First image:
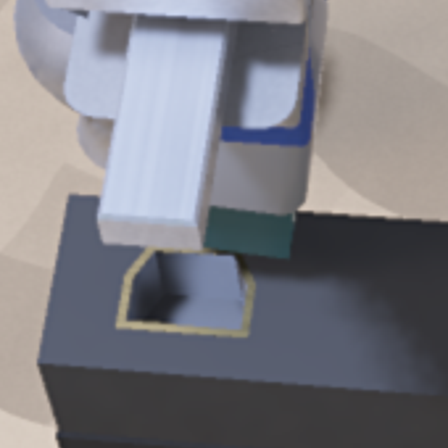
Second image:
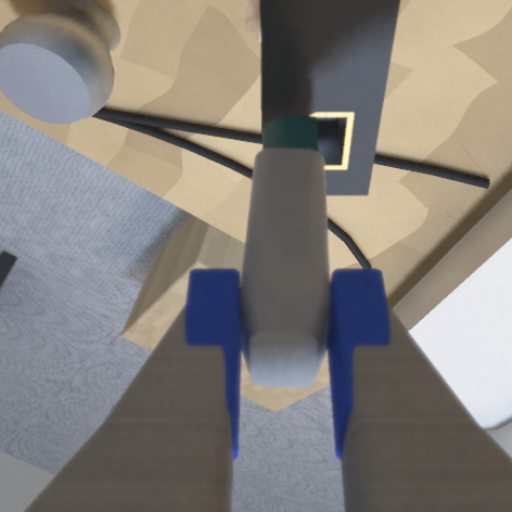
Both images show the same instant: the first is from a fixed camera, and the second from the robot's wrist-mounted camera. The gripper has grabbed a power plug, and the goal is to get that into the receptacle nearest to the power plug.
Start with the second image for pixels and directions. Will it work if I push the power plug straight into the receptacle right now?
No. Swing the power plug's rear end 2° to the right and 7° away from the viewer, pivoting on its tip. Move the power plug 7.1 mm to the right and 7.1 mm away from the viewer. Then slide it straight in.
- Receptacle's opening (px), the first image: (188, 289)
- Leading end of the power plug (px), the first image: (236, 218)
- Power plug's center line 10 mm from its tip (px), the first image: (239, 179)
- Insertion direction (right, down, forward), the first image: [0.08, 0.51, 0.85]
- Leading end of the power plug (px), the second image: (289, 144)
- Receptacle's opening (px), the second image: (321, 141)
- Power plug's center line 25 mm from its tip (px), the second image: (287, 227)
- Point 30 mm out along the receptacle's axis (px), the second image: (331, 247)
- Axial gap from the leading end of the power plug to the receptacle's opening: 7.3 mm
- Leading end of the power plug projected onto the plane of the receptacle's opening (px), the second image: (288, 122)
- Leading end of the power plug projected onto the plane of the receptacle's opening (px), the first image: (241, 244)

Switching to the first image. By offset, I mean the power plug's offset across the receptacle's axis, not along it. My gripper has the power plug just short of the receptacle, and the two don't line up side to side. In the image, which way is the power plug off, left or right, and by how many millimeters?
Right, 8.4 mm

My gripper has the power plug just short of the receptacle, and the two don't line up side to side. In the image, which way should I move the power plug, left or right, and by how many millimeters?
Left, 8.4 mm

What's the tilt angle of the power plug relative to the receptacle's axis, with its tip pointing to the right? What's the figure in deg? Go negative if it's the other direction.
-7
